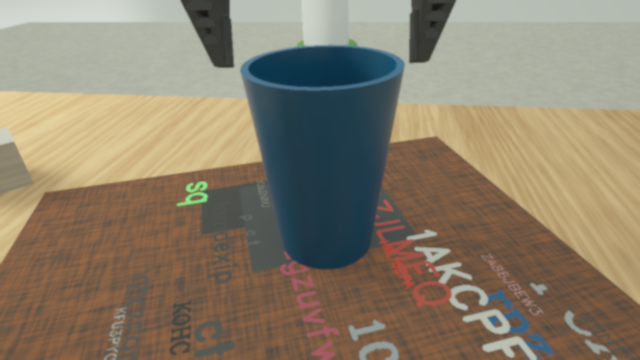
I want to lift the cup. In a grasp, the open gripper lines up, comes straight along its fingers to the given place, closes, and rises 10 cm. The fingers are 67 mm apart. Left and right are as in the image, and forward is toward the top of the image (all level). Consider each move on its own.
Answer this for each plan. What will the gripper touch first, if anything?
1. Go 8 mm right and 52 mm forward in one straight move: Nothing
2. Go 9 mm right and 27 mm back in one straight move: Nothing
